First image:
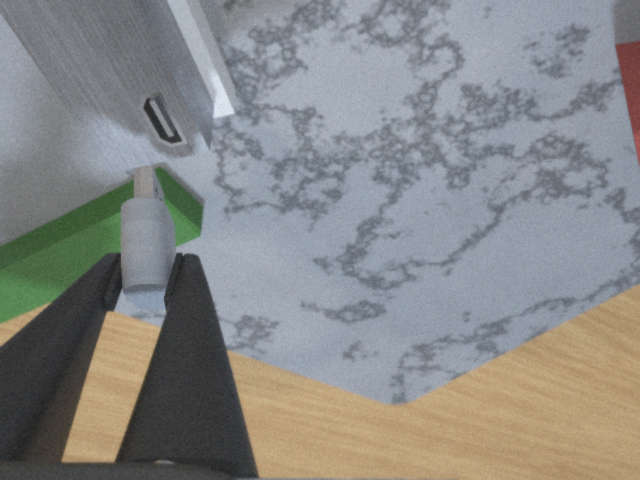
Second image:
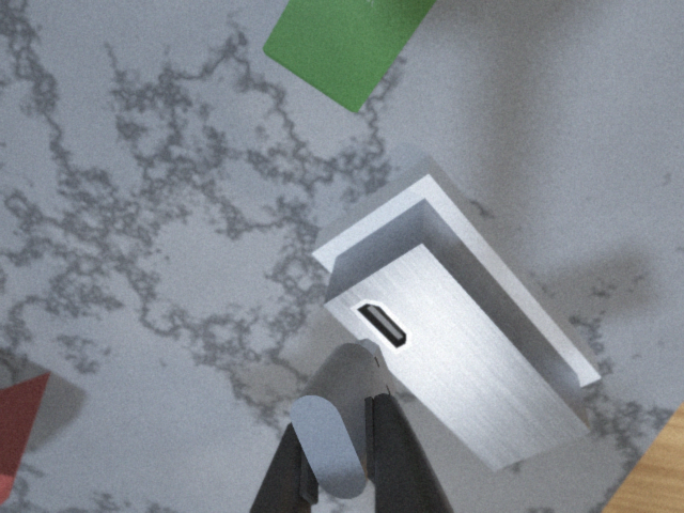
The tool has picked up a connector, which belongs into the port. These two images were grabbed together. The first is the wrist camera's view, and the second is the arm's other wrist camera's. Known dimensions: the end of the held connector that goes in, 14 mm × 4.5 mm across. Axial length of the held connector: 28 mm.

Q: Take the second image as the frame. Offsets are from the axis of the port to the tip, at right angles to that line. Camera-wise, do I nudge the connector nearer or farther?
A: farther
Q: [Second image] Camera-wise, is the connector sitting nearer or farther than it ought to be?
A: nearer
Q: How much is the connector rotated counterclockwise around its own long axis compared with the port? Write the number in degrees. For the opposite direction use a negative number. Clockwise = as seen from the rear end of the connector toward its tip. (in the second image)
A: -15
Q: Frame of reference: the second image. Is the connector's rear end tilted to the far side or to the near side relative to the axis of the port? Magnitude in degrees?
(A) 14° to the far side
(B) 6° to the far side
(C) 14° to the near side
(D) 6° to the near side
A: C
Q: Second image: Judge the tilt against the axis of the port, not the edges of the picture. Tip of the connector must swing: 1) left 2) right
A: 1
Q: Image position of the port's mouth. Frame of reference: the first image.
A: x=161, y=121
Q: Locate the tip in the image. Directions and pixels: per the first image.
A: x=148, y=180
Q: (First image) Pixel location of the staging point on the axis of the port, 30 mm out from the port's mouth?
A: x=145, y=210
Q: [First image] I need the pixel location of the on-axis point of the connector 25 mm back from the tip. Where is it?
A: x=150, y=283
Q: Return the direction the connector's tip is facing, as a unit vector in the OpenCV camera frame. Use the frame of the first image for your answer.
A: [-0.12, -0.92, 0.37]
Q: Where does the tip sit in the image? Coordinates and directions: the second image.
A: x=378, y=369
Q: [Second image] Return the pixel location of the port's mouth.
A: x=385, y=324
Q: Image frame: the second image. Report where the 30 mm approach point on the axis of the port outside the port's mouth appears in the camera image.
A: x=372, y=426
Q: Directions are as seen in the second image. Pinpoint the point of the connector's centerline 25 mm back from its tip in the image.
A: x=335, y=436
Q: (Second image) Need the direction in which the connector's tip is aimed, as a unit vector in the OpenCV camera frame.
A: [0.34, -0.30, 0.89]
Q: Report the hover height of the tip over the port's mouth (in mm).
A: 17.8 mm
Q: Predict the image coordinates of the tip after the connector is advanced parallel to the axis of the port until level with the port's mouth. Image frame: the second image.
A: x=385, y=313
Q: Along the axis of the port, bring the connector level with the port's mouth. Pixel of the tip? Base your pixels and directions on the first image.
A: x=157, y=130
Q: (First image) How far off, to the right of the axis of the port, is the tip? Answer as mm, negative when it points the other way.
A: -0.5
